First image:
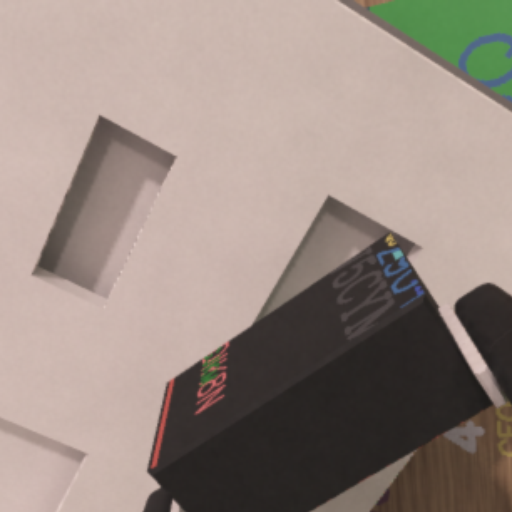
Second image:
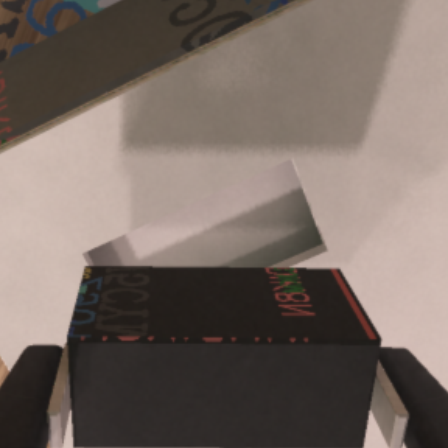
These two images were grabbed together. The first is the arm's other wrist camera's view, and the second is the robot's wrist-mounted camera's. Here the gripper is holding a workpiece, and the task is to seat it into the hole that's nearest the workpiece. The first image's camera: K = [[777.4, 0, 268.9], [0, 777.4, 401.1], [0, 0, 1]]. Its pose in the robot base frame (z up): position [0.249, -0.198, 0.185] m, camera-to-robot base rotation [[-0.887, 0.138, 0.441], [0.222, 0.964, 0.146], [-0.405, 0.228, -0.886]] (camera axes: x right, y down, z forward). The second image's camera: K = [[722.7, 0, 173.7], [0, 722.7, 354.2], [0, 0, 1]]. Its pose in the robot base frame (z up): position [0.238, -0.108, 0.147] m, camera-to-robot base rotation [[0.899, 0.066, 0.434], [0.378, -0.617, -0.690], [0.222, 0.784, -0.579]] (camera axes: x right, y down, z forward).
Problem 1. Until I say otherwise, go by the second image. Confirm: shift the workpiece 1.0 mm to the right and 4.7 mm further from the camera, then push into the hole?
Not yet. That move goes the wrong way. Swing the workpiece's tail end 2° nearer to the camera, pivoting on its leading end. Twist it 25° anticlockwise, as seen from its tail end. Move the workpiece 1.0 mm to the right and 4.7 mm nearer to the camera. Then push it straight in.
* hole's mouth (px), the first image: (312, 324)
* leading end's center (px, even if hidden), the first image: (306, 352)
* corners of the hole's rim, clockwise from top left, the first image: (328, 194), (423, 247), (298, 433), (211, 393)
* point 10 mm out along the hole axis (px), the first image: (317, 348)
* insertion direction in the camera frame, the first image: [-0.03, -0.50, 0.87]
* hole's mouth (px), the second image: (205, 252)
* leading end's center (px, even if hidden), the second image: (210, 315)
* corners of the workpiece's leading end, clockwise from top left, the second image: (89, 267), (334, 270), (323, 358), (93, 357)
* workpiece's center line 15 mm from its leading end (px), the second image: (216, 356)
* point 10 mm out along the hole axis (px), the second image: (208, 269)
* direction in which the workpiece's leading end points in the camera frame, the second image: [-0.02, -0.47, 0.88]
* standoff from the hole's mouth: 19.7 mm
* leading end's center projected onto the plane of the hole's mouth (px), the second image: (204, 275)
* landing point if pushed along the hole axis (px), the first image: (297, 304)
